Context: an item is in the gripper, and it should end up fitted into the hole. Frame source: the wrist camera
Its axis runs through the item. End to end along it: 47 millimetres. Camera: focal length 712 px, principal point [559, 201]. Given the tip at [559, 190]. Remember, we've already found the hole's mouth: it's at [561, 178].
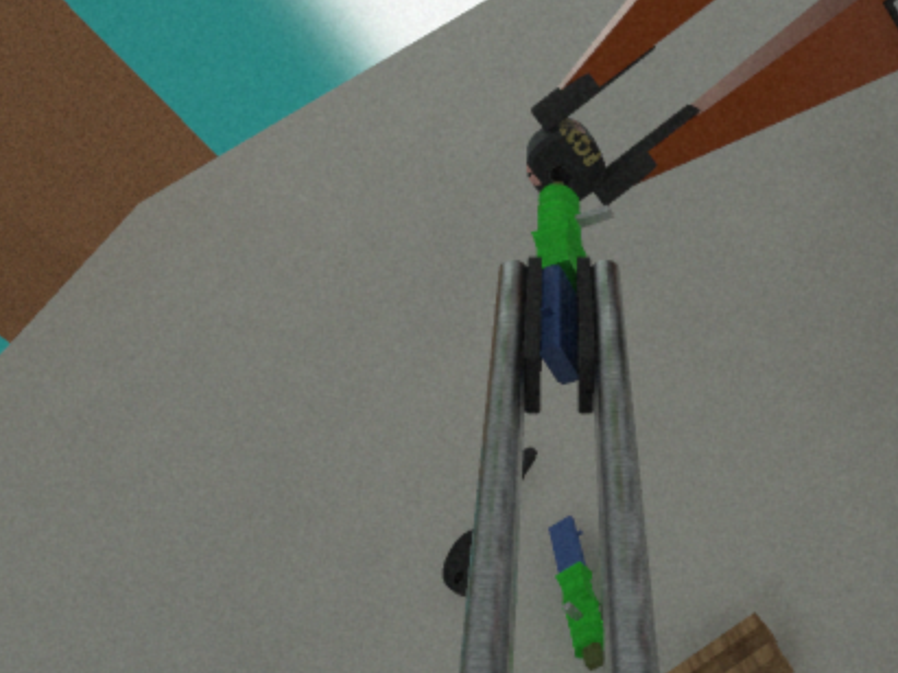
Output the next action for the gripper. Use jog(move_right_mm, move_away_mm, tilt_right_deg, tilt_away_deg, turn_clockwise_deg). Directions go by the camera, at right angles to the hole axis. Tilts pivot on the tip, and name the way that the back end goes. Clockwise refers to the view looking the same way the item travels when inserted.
jog(1.0, 1.5, 6, -20, -14)
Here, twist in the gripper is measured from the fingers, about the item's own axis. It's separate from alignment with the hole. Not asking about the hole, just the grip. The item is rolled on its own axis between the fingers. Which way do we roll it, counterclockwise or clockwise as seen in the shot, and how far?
Clockwise, 23°
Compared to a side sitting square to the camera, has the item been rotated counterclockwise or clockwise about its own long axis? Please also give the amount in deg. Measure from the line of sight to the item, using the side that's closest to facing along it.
Counterclockwise, 23°
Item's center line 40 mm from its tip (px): [559, 331]
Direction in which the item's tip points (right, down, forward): [0.00, -0.60, 0.80]
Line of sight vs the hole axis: 15°
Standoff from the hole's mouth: 14.3 mm
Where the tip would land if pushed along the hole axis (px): [556, 173]
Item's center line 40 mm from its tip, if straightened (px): [571, 259]
